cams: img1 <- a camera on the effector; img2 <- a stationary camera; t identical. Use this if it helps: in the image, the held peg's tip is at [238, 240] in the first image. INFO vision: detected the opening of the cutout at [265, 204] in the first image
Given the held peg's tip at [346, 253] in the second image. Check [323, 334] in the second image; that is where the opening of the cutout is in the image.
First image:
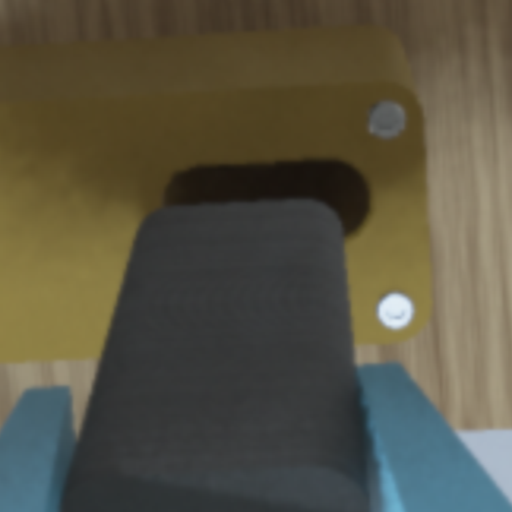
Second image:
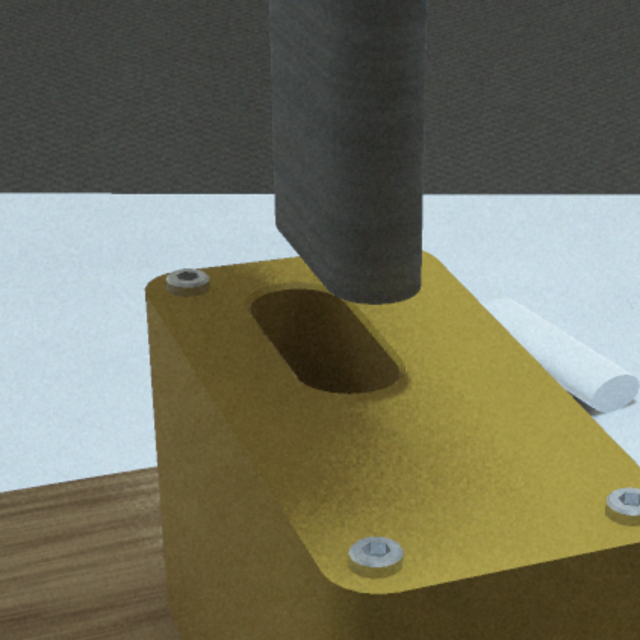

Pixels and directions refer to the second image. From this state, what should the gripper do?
Move the held peg 3 mm left and 3 mm away from the camera. Then guide it straight in.

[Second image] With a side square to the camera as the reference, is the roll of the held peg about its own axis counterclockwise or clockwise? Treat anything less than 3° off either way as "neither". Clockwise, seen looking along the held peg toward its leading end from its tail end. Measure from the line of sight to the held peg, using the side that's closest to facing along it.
Counterclockwise
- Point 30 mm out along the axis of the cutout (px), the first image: [262, 264]
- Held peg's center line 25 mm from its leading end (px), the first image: [233, 294]
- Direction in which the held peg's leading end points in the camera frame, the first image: [0.03, -0.25, 0.97]
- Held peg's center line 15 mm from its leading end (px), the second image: [345, 130]
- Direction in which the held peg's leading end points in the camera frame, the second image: [-0.07, 0.84, 0.53]
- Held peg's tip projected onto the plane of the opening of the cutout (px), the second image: [346, 345]
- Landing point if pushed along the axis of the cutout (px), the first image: [240, 217]
